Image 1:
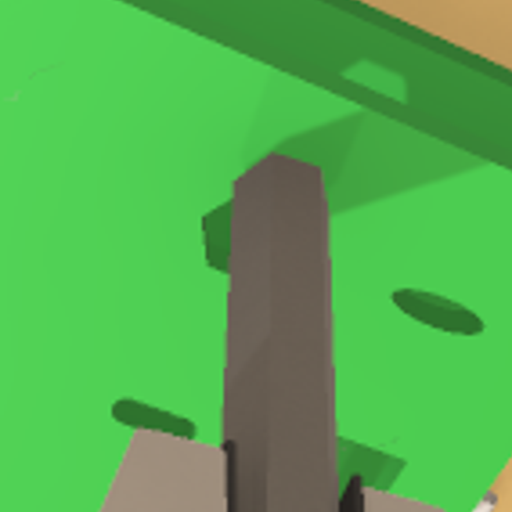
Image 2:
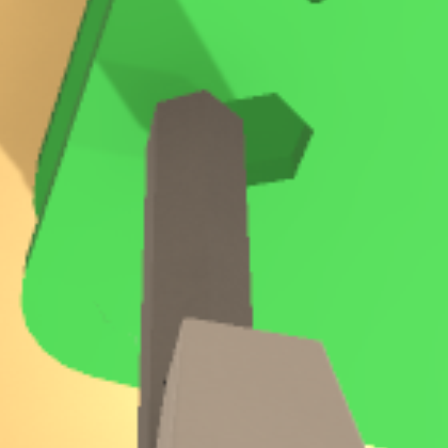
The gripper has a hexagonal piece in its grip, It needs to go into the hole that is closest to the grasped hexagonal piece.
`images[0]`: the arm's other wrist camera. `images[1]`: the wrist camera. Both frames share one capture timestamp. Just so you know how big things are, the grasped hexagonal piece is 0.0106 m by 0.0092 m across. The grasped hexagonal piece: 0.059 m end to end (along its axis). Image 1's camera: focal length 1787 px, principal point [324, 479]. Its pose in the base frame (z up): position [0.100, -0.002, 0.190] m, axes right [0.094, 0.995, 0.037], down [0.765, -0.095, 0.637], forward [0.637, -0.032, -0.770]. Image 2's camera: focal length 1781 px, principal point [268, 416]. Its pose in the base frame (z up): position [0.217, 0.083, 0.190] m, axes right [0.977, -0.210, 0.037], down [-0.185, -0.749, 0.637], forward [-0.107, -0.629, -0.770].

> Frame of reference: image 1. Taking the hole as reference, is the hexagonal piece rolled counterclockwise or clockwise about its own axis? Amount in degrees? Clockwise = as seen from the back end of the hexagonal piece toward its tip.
6° counterclockwise
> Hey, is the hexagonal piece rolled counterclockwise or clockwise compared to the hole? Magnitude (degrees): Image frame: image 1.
6° counterclockwise
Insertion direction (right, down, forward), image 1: [-0.04, -0.64, 0.77]
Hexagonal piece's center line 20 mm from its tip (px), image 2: [195, 240]
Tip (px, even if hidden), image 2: [194, 129]
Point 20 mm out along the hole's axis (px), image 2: [263, 247]
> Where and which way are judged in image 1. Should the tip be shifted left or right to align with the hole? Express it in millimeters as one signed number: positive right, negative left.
-3.1
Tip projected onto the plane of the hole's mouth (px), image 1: [281, 187]
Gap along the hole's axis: 1.2 mm
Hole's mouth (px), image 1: [253, 238]
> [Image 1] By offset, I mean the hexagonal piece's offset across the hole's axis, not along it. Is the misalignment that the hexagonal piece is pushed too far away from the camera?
No
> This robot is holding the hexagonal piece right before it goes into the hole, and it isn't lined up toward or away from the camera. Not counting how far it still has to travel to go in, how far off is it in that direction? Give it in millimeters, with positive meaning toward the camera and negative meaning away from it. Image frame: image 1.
+6.2 mm
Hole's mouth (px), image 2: [256, 141]
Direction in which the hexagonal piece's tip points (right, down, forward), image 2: [-0.04, -0.65, 0.76]
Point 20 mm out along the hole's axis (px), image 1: [254, 346]
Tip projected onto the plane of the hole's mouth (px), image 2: [194, 123]
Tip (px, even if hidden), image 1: [281, 193]
